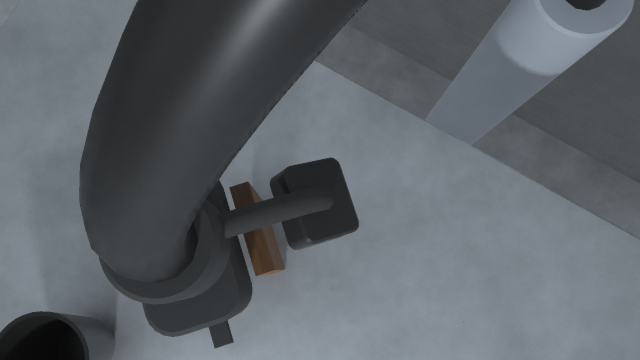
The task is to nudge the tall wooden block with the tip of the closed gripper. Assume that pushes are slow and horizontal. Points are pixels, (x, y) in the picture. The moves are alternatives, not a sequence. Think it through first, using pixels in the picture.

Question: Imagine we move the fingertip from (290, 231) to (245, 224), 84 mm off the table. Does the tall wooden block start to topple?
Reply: Center of mass: (260, 233)
The push is 84 mm up, and the edge of the base is 7 mm past the center of mass.
Tipping takes table friction over about 0.1, and most tables have more.
Answer: Yes

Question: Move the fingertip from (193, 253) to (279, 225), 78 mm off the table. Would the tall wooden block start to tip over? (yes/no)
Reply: Center of mass: (260, 233)
The push is 78 mm up, and the edge of the base is 6 mm past the center of mass.
Tipping takes table friction over about 0.1, and most tables have more.
Answer: yes
